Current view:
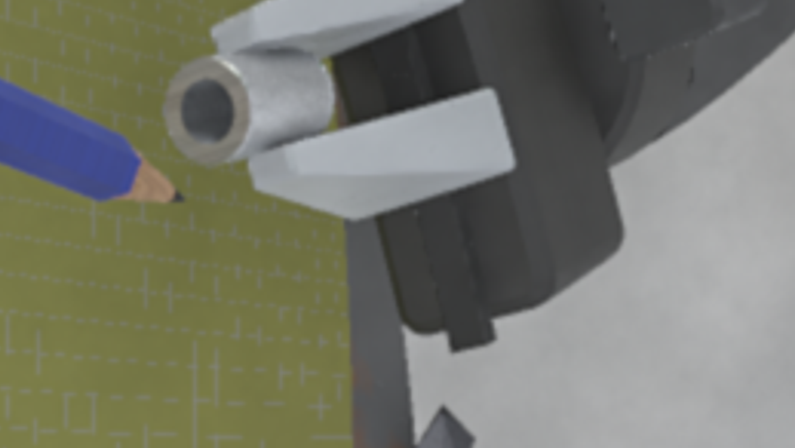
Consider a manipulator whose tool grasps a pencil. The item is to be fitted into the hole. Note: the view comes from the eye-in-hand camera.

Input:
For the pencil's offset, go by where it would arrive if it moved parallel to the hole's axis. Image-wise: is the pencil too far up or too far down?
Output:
Too far down
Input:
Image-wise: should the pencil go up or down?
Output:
Up
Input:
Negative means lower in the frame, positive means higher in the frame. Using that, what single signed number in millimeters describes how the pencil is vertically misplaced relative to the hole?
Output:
-13.1 mm
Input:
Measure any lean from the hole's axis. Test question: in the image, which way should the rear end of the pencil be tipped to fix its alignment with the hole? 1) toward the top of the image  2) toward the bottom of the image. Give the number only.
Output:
2
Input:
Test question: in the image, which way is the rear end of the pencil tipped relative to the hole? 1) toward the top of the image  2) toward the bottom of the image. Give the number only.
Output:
1
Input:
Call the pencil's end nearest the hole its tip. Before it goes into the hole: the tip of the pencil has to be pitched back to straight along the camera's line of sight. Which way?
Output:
Toward the lens
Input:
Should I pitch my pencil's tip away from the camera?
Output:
No.
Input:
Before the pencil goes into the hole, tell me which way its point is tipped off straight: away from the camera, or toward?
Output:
Away
